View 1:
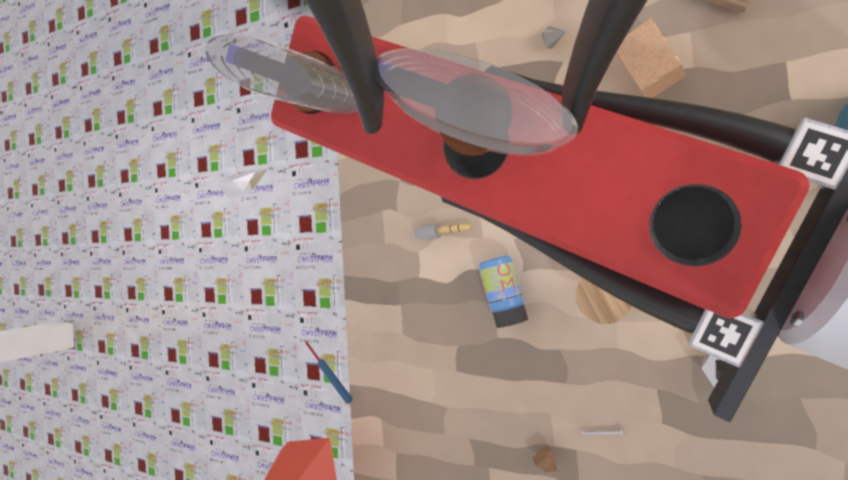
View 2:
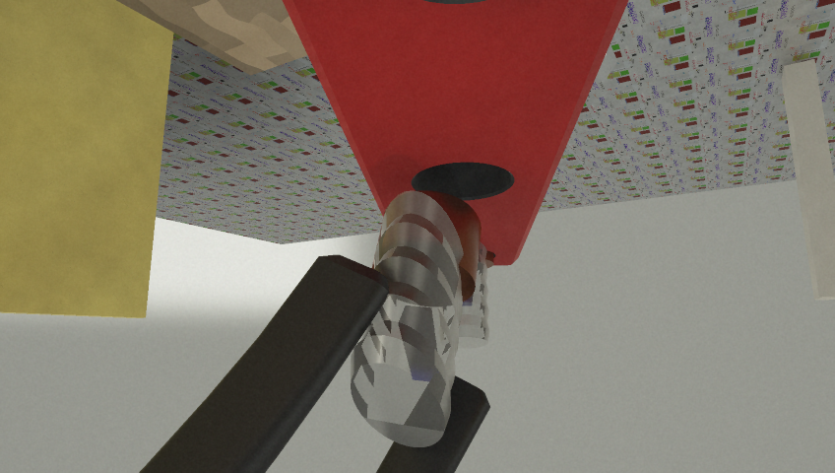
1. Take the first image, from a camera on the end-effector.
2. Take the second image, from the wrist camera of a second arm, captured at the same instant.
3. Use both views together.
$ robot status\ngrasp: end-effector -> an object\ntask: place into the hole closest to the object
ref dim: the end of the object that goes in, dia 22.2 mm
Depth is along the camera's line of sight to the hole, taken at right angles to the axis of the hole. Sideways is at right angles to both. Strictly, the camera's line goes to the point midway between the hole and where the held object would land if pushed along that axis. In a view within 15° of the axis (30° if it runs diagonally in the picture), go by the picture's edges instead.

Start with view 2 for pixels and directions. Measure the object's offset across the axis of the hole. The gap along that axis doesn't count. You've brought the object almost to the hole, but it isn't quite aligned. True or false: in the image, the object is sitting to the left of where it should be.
True
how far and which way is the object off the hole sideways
6.9 mm left
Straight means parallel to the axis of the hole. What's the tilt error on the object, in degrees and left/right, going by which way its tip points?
7° right
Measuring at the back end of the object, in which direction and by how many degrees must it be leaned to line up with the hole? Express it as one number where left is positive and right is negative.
-7°
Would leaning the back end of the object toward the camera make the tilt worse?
Yes
